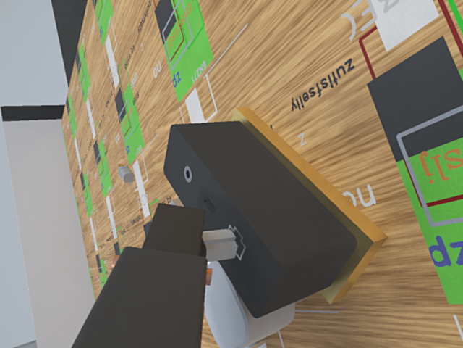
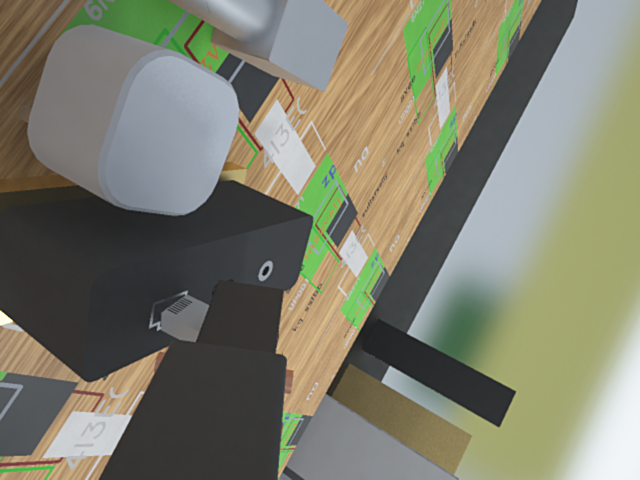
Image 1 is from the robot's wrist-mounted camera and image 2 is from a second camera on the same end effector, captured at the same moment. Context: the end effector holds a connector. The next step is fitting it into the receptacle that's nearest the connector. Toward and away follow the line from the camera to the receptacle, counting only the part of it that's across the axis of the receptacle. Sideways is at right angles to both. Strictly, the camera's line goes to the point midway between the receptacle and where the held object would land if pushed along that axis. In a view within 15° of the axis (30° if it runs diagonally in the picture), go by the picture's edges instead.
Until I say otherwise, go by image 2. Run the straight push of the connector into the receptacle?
No. Tilt the connector's rear end 5.7° toward the bottom of the picture and 6.8° to the near side, pivoting on its tip. Twist it 8.4° clockwise, as seen from its rear end. Then slide it straight in.
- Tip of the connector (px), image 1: (231, 243)
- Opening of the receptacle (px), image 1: (235, 242)
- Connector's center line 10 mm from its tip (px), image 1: (210, 245)
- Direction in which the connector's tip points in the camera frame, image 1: [0.90, -0.03, 0.44]
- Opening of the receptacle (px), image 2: (168, 308)
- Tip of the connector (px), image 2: (173, 311)
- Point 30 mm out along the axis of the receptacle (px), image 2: (241, 356)
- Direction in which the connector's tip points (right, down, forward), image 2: [-0.89, -0.36, 0.28]
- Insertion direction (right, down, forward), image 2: [-0.82, -0.39, 0.42]
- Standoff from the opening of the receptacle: 2 mm
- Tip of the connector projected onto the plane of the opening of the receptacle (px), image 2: (169, 308)
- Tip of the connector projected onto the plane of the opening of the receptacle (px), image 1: (234, 242)

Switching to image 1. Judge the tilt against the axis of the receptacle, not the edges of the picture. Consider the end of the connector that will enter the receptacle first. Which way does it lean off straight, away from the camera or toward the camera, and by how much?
Toward the camera, 5.1°

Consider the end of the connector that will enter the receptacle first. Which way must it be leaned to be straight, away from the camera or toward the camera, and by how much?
Away from the camera, 5.1°
